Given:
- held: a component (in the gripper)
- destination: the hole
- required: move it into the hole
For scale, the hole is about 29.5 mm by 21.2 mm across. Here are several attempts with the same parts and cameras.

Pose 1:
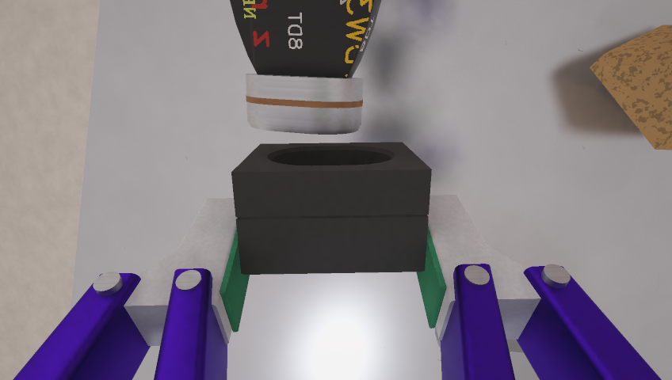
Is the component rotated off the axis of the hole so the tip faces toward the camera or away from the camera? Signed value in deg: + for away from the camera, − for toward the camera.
1
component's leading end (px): (304, 126)

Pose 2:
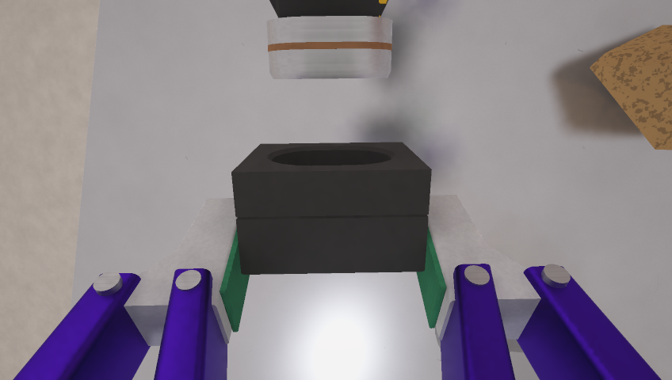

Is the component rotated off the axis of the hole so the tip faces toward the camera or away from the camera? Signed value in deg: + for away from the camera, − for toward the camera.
0
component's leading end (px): (330, 78)

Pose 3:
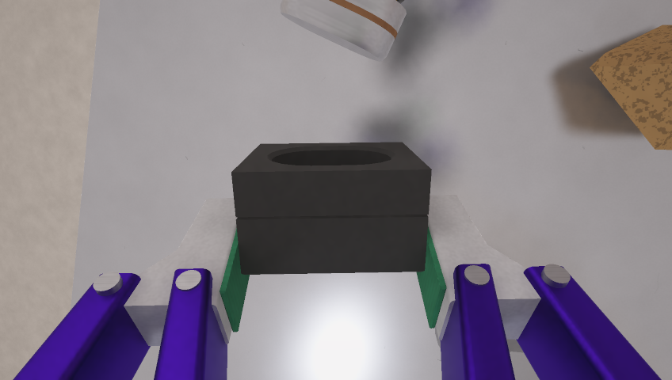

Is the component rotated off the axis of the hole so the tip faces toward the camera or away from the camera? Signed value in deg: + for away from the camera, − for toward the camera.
0
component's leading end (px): (331, 38)

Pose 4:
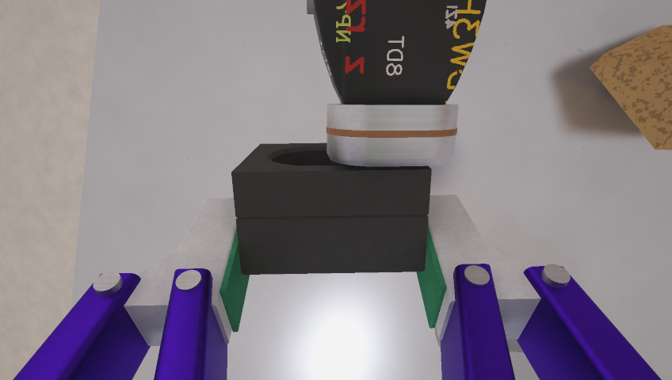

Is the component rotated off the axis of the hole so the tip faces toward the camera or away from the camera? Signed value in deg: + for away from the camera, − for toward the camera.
-3
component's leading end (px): (389, 158)

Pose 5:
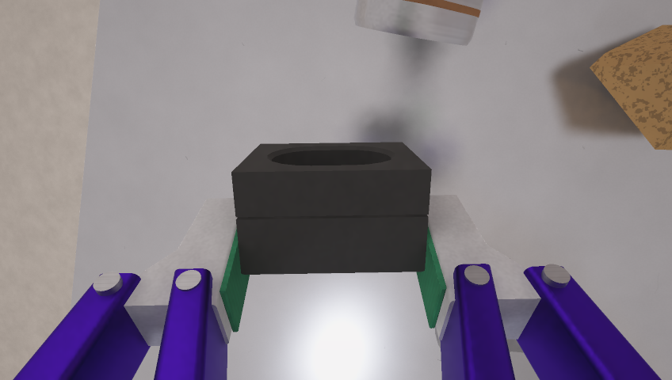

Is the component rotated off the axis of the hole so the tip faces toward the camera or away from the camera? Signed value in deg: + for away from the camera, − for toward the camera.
8
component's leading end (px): (412, 35)

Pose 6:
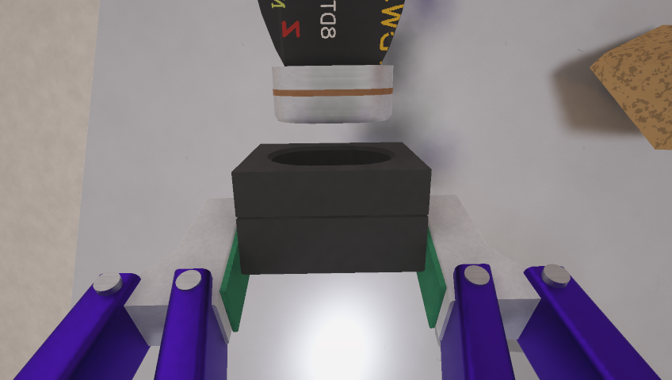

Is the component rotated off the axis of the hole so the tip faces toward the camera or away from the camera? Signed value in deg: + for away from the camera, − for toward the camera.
0
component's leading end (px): (333, 118)

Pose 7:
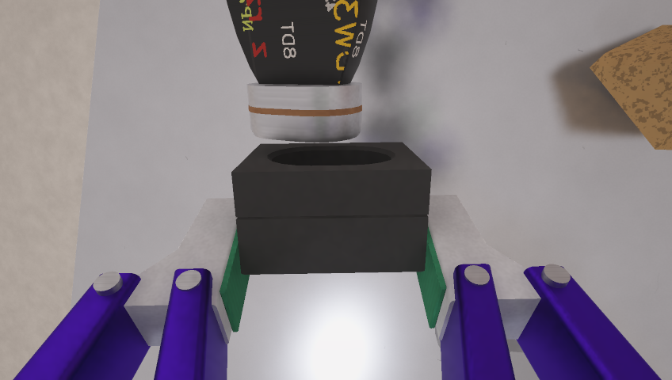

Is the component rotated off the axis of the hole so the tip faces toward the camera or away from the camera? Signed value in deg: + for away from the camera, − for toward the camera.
2
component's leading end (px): (305, 133)
